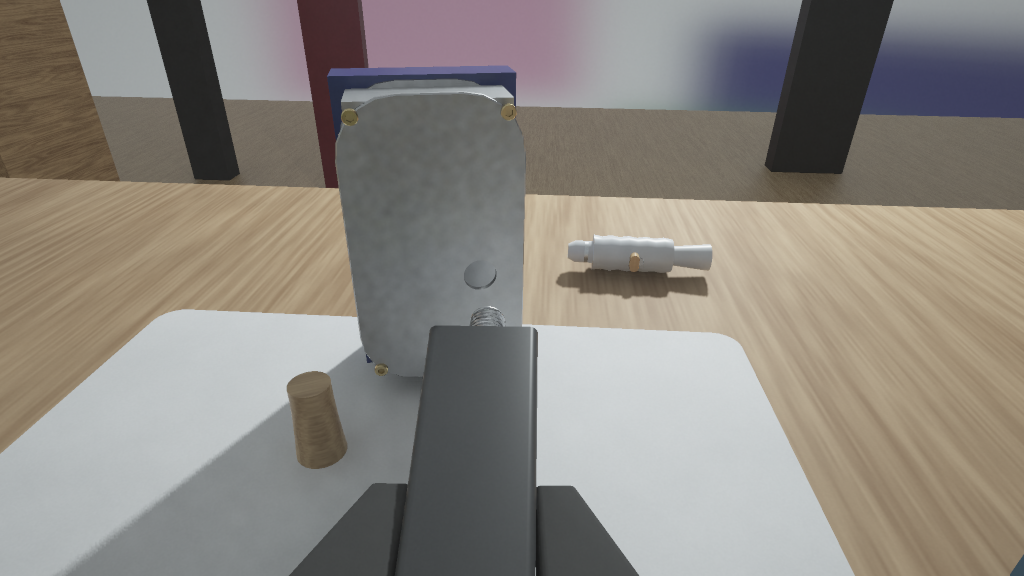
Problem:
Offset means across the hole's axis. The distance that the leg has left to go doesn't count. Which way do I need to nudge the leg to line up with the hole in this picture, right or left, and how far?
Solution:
Right, 1.7 mm
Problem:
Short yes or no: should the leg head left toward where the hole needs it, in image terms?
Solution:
No
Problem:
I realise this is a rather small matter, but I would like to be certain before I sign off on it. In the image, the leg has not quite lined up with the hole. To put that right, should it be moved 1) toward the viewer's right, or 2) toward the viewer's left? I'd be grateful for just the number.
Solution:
1
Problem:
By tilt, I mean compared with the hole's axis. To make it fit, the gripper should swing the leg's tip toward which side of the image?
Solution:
Left
